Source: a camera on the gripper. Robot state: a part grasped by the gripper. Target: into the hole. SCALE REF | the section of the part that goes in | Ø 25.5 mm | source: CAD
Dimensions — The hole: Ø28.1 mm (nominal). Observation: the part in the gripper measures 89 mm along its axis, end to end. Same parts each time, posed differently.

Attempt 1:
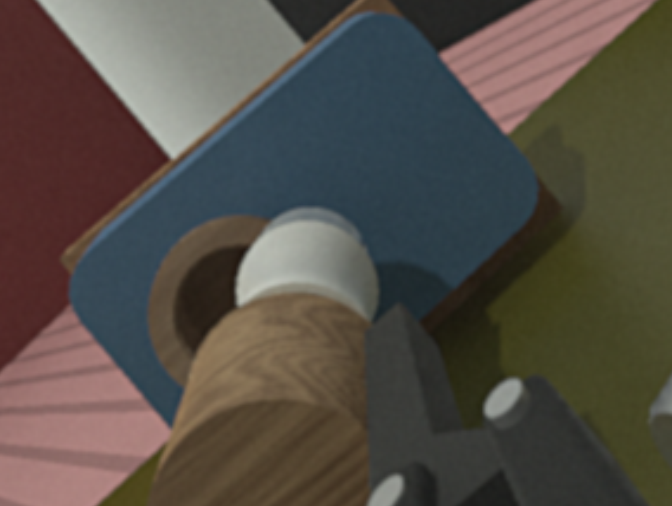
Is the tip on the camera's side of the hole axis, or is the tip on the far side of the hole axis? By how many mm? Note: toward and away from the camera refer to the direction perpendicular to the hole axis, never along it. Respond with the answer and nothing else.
12.5 mm to the camera's side
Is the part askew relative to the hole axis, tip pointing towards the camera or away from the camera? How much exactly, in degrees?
5° towards
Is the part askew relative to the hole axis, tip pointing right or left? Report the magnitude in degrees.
6° right
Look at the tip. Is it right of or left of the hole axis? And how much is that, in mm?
16.2 mm right

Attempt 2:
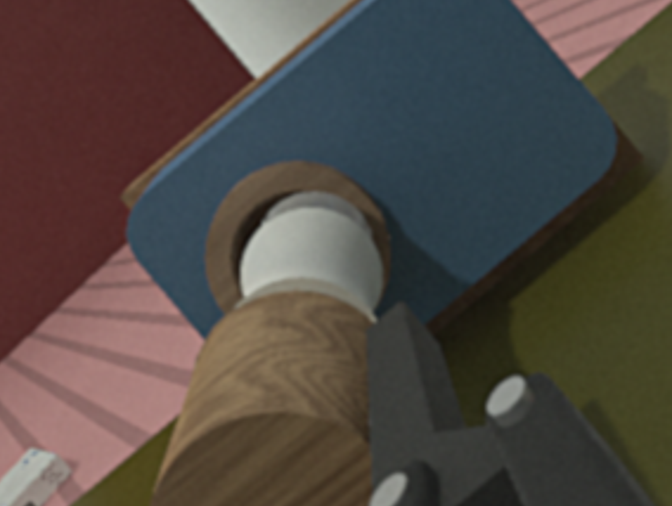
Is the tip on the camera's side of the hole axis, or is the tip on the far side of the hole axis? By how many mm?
3.9 mm to the camera's side
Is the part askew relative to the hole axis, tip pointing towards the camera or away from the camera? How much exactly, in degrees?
3° towards
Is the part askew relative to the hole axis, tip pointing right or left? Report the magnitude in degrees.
0°
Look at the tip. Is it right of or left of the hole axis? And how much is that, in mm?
3.5 mm right

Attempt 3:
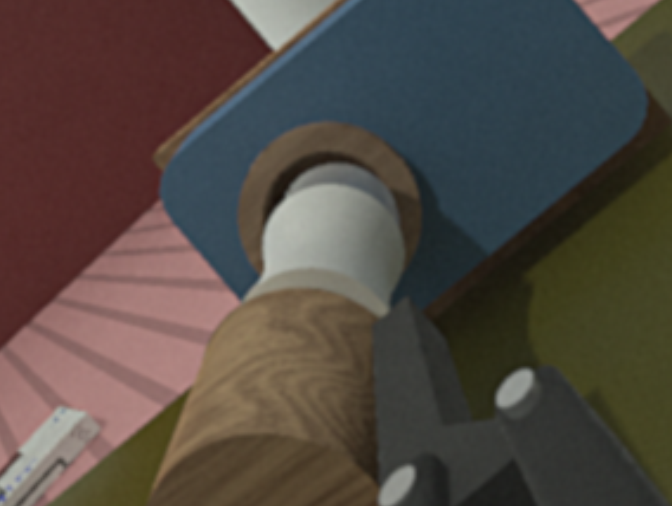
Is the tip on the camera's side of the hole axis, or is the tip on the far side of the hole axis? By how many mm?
2.3 mm to the camera's side
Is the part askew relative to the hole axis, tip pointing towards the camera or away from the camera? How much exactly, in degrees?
8° towards
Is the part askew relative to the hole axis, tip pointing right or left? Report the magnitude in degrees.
3° right
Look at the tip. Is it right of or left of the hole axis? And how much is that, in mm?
2.4 mm right
